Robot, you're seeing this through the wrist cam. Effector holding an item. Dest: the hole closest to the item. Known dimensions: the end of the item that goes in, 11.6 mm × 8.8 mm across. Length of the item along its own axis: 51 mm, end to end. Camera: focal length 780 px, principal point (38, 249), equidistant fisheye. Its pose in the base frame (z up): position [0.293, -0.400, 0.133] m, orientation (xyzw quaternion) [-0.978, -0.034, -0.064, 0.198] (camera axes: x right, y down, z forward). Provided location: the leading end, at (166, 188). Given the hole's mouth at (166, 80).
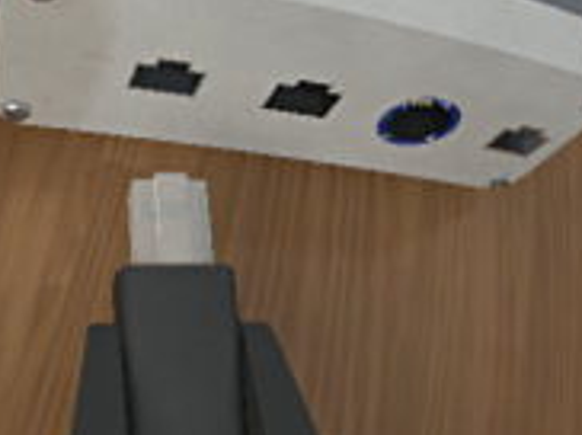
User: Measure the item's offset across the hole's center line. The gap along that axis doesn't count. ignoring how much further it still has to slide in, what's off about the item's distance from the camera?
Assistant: it's too close
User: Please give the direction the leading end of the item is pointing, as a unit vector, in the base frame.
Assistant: [-0.04, 1.00, 0.00]
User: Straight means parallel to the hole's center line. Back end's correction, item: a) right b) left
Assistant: b
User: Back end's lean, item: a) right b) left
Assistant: a
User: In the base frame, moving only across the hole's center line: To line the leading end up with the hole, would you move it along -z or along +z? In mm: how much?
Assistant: 2.6 mm -z
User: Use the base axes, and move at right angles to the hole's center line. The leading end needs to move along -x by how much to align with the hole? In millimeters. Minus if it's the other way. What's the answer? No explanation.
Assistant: -1.7
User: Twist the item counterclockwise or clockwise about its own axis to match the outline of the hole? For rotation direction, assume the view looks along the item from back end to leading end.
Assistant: clockwise
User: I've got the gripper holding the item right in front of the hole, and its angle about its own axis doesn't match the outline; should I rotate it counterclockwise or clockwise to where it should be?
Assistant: Rotate it 8° clockwise.
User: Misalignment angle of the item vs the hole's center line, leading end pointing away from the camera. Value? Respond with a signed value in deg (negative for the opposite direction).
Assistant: -1
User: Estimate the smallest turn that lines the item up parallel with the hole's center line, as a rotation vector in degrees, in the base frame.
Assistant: [0, 0, -2]
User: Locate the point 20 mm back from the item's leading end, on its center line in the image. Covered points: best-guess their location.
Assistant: (174, 307)
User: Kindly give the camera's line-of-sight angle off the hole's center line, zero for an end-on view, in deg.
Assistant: 55
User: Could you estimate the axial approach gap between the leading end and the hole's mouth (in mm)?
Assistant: 23.4
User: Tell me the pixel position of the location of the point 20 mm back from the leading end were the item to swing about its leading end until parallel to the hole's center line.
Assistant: (169, 306)
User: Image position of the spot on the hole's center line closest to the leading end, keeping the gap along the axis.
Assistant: (171, 196)
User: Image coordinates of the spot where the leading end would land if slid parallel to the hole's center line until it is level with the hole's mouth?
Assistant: (161, 70)
